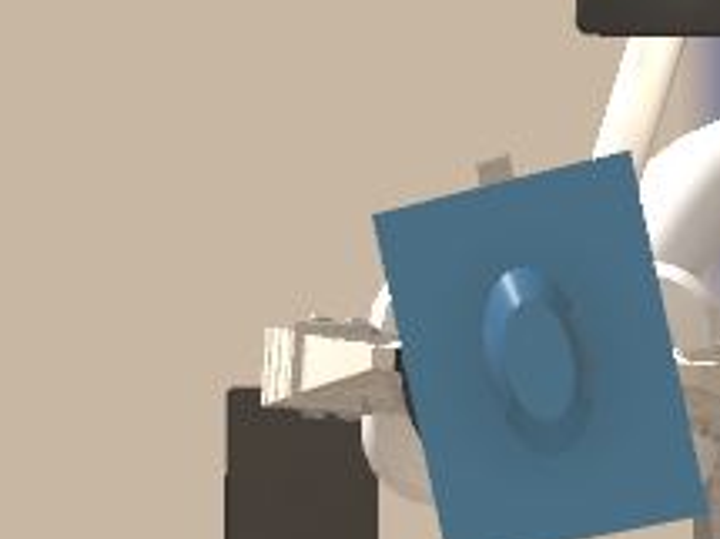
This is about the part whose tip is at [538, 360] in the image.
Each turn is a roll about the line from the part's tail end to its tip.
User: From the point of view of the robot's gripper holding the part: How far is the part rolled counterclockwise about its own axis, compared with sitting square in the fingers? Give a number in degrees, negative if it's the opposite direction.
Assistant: -16
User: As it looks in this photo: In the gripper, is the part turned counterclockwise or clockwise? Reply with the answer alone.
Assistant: counterclockwise
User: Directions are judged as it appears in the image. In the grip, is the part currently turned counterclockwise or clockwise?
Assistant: counterclockwise
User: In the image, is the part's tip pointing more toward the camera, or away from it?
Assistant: toward
